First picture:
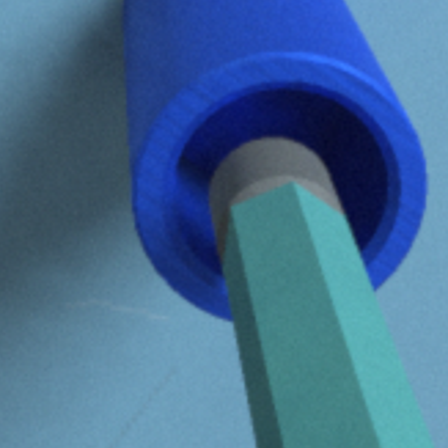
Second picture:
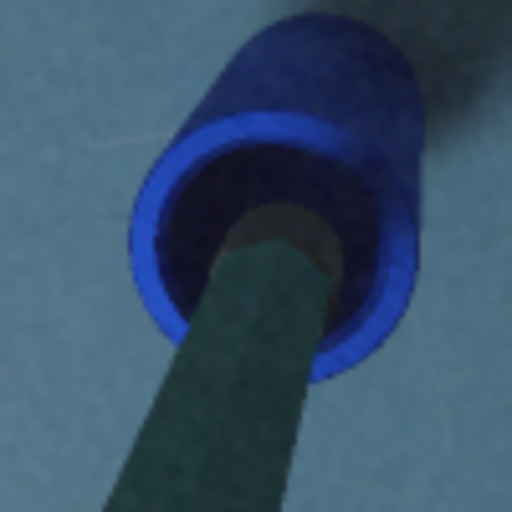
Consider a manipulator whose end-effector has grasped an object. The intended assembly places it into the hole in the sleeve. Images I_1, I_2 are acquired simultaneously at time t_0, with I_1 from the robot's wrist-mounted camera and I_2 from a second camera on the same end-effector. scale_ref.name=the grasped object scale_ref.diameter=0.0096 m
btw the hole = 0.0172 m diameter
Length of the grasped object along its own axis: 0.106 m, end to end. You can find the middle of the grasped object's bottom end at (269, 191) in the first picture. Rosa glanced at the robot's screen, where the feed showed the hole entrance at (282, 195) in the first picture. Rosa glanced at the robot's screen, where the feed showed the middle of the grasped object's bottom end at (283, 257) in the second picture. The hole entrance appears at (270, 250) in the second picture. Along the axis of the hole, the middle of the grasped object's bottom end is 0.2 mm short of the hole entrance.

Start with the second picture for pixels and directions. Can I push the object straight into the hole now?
Yes. It's lined up and straight, so slide it straight in.
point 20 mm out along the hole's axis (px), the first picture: (312, 299)
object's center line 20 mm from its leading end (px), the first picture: (298, 294)
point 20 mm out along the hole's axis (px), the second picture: (243, 328)
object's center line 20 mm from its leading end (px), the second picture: (256, 338)
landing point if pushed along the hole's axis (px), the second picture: (283, 256)
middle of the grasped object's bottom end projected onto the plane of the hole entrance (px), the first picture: (269, 191)

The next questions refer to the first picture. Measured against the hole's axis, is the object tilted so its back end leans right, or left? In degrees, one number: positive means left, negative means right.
0
